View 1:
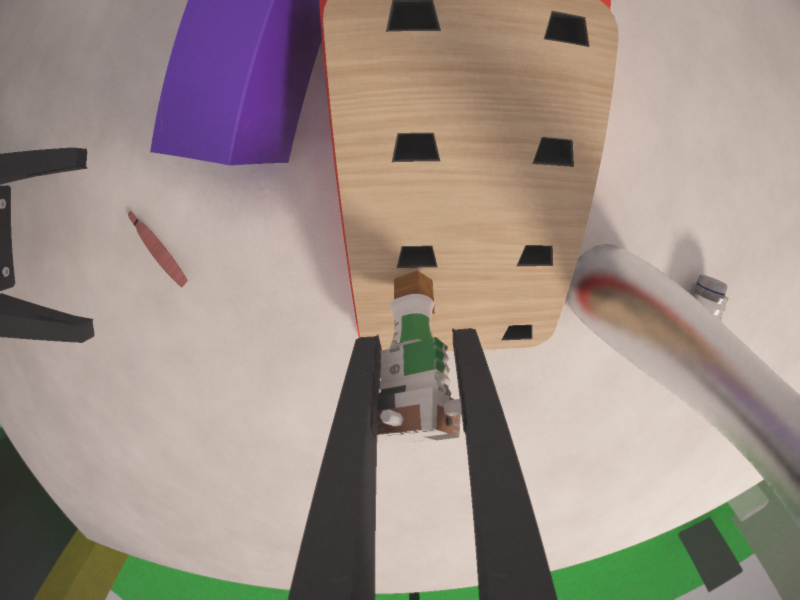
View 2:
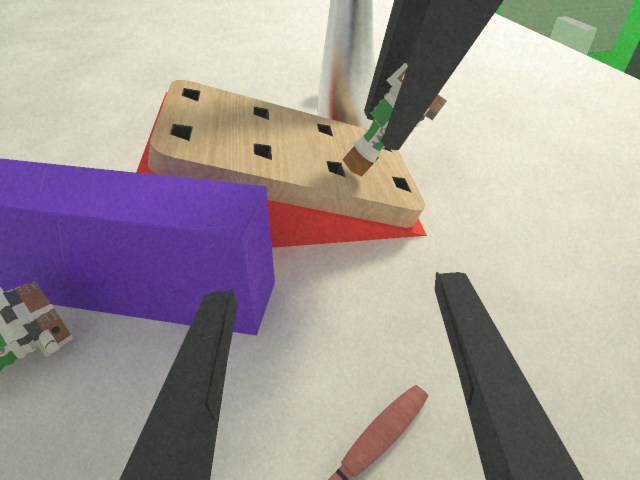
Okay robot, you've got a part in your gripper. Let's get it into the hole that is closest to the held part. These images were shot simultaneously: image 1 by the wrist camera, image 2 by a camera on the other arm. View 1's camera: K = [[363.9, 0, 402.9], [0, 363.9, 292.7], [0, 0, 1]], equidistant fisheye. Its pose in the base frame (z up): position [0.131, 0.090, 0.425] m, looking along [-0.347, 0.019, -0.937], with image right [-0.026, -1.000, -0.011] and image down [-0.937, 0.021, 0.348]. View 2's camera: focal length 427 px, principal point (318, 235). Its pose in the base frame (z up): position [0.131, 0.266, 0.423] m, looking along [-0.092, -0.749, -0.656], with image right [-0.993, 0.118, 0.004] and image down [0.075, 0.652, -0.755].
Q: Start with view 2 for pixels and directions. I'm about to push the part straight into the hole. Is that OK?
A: Not yet. Tilt the part's rear end 17 degrees to the left and 7 degrees toward the viewer, pivoting on its tip. Turn it 29 degrees clockwise, as seen from its rear end. Move the part 6.8 mm to the left. Then guide it straight in.
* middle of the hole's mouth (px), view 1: (417, 257)
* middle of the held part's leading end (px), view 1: (411, 279)
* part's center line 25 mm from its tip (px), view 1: (413, 349)
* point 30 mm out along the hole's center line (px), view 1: (420, 320)
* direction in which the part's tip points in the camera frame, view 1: [-0.01, -0.85, 0.53]
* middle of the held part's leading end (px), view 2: (351, 167)
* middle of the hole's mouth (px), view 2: (335, 167)
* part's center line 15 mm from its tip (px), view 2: (371, 144)
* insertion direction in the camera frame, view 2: [-0.32, 0.74, 0.59]
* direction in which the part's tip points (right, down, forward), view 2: [-0.61, 0.65, 0.46]
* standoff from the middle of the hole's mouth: 3.5 mm
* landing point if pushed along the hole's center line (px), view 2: (348, 173)
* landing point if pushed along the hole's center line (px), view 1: (411, 273)
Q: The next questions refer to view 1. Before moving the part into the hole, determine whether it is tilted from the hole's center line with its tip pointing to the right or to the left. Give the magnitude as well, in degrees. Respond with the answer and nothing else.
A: 0 degrees
